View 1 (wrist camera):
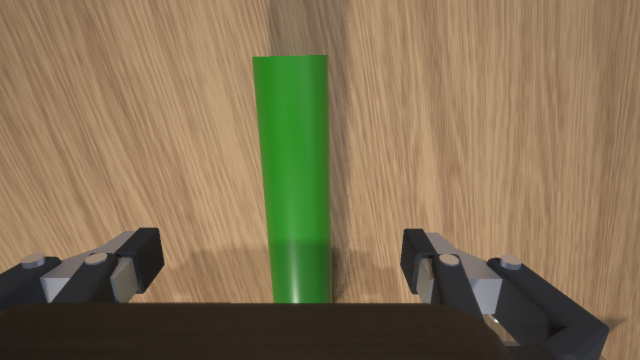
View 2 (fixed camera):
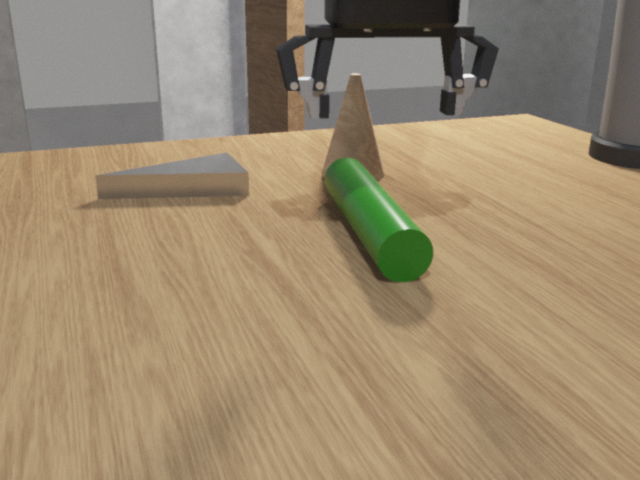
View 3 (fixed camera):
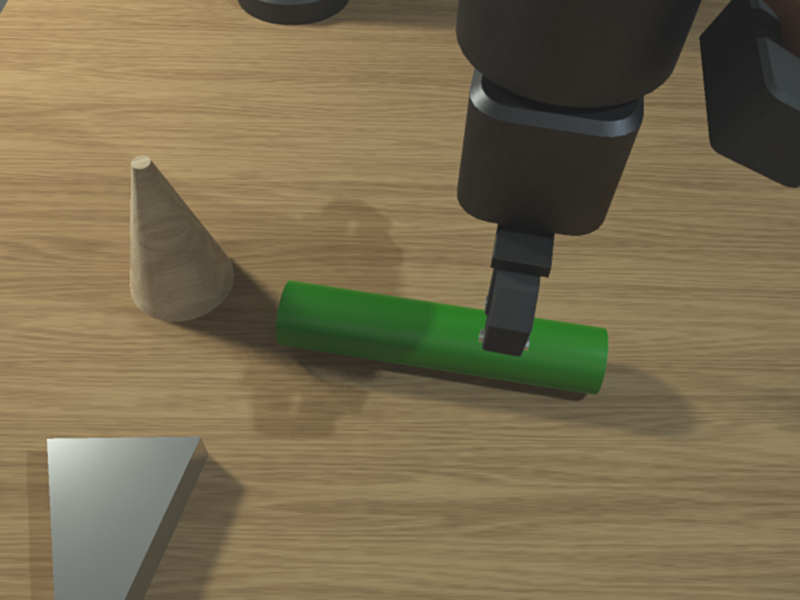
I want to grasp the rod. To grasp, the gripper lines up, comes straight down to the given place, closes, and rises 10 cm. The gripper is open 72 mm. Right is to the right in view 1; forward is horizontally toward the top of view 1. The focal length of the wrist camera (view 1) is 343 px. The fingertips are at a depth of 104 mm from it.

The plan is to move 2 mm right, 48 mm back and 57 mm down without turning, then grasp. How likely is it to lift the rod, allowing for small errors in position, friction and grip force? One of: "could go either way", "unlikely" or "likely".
unlikely

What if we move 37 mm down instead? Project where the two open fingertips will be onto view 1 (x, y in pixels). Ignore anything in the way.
(201, 198) and (380, 199)

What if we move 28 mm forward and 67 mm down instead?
(214, 116) and (372, 117)
